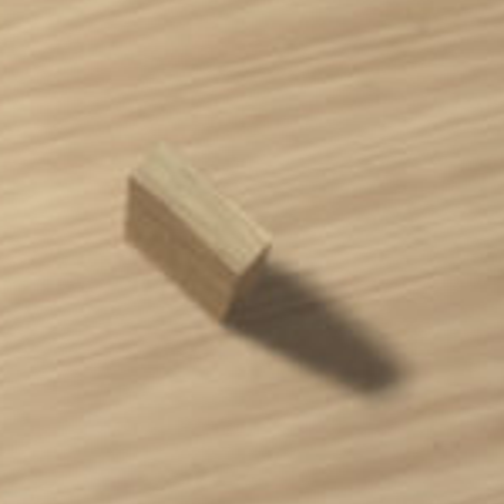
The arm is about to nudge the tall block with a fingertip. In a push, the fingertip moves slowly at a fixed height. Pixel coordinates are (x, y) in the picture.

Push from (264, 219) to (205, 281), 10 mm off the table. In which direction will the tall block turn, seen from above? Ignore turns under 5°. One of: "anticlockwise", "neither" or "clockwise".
clockwise
